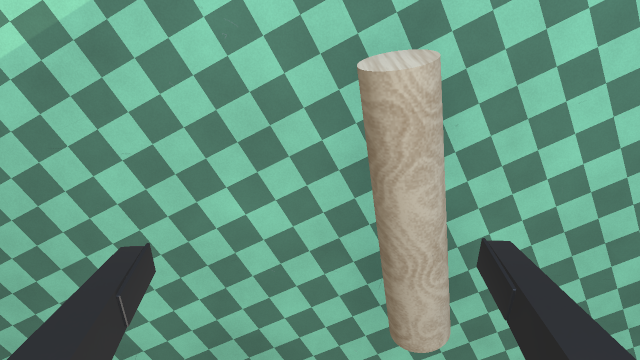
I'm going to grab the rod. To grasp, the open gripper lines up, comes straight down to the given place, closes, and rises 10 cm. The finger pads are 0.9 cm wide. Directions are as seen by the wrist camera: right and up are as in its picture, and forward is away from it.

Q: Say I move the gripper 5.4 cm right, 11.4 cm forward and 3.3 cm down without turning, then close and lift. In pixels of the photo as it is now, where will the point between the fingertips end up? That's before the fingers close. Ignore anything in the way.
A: (420, 279)

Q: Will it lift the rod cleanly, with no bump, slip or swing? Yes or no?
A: No

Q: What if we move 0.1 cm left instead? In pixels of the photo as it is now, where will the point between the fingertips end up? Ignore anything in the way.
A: (313, 254)

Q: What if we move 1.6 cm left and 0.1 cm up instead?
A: (254, 249)

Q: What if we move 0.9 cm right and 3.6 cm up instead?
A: (351, 119)

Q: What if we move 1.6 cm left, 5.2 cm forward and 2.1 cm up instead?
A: (274, 176)

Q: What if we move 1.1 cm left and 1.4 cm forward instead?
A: (279, 246)

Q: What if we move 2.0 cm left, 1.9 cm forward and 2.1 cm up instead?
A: (250, 177)

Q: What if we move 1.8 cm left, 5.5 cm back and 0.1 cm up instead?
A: (183, 312)
